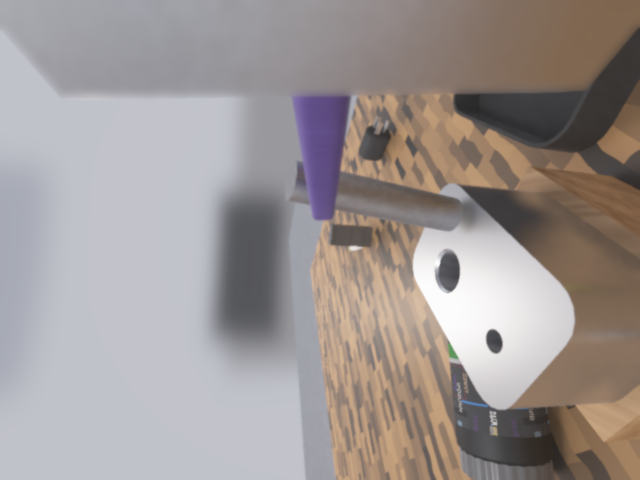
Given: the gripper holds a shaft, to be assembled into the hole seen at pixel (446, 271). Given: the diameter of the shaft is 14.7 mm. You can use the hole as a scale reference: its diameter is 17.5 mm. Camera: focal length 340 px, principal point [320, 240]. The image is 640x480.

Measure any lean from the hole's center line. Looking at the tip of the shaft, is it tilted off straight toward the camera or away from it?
Away
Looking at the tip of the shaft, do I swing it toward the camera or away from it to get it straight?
Toward
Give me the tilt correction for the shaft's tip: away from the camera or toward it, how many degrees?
Toward the camera, 7°
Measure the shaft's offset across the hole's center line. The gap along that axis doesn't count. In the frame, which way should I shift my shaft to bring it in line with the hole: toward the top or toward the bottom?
bottom
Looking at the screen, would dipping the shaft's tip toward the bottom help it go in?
No
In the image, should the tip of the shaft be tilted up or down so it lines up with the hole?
up
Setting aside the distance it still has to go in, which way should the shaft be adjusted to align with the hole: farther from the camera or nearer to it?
Farther
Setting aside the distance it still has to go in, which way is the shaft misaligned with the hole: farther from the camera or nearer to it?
Nearer
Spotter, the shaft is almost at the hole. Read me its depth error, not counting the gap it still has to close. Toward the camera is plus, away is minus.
+6.2 mm
